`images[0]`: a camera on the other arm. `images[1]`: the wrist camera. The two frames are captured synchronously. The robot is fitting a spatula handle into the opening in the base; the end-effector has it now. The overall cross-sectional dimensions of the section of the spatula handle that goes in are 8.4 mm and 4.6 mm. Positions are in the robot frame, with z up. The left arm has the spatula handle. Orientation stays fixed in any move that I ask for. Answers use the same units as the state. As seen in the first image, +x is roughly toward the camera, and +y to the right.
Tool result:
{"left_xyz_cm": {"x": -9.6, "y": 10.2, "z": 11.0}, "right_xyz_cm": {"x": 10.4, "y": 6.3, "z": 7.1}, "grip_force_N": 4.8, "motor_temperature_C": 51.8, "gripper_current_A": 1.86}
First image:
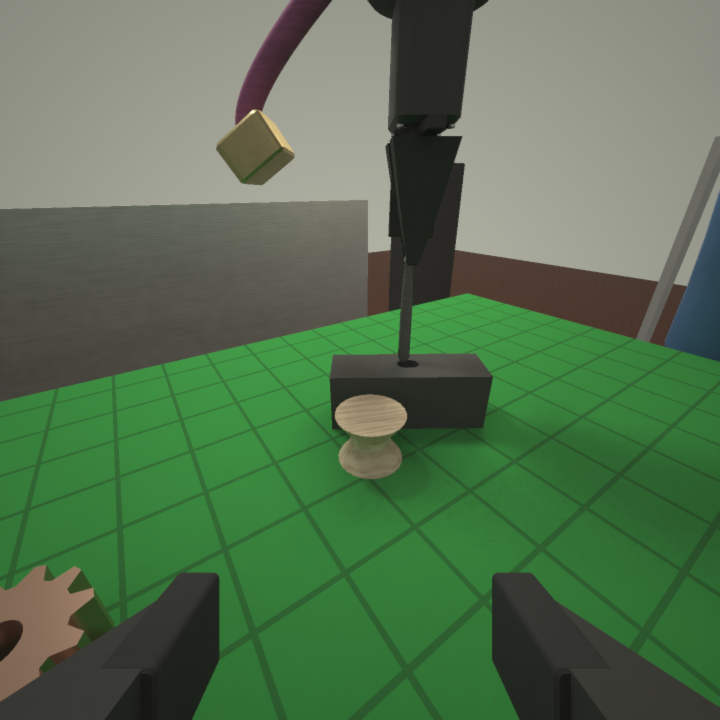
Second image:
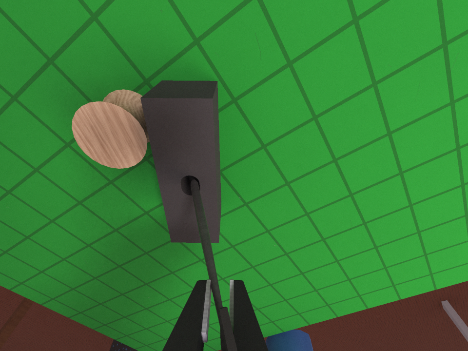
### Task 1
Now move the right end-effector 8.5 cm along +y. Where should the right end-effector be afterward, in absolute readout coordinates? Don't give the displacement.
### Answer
{"x": 10.4, "y": 14.8, "z": 7.1}
